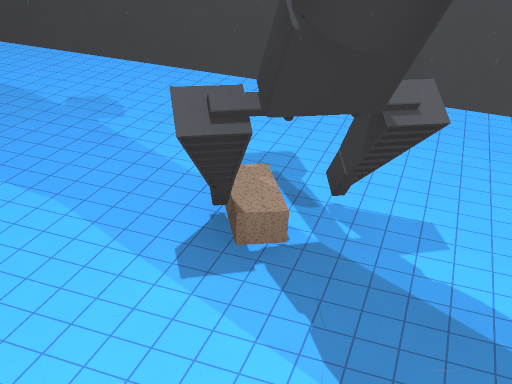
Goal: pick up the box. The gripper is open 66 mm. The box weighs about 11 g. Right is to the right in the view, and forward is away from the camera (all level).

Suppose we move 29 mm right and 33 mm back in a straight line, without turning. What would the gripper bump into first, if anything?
The box
